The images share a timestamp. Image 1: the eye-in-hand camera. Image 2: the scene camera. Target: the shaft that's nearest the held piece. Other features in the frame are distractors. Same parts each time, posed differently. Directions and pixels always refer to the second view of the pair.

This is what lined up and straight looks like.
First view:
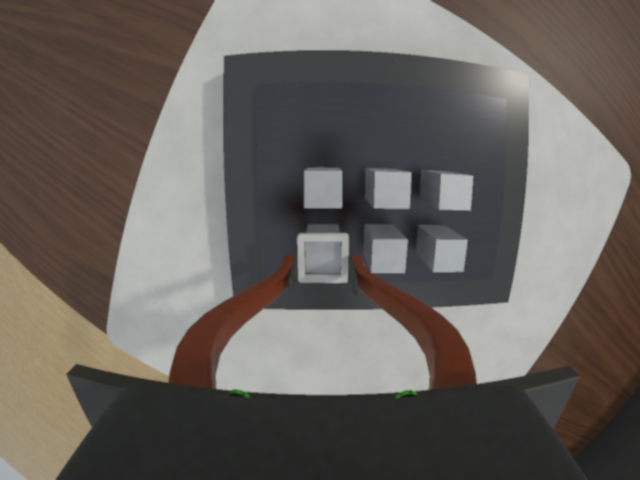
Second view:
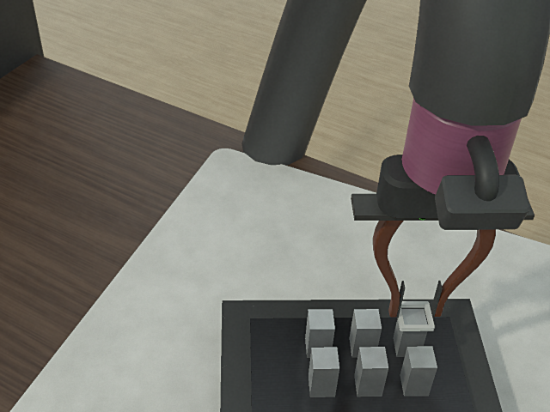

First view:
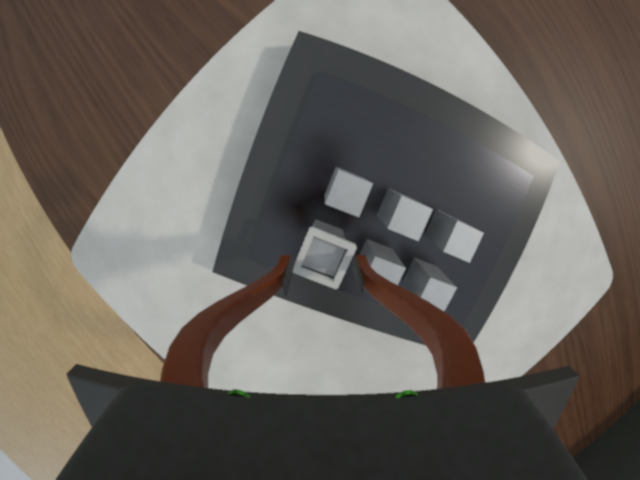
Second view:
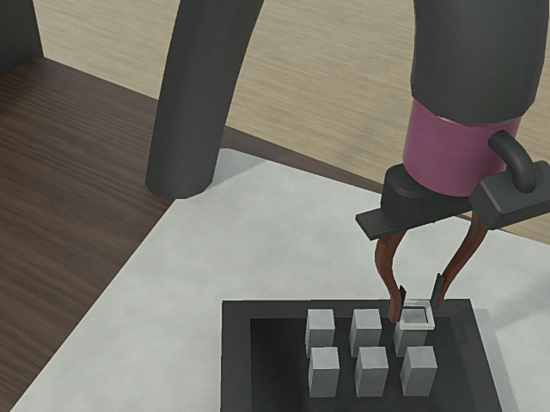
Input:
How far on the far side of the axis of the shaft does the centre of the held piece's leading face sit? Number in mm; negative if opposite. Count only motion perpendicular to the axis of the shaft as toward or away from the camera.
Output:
-0.1

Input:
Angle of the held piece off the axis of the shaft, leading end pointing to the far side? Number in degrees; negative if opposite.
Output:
0

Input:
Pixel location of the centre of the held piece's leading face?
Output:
(414,316)
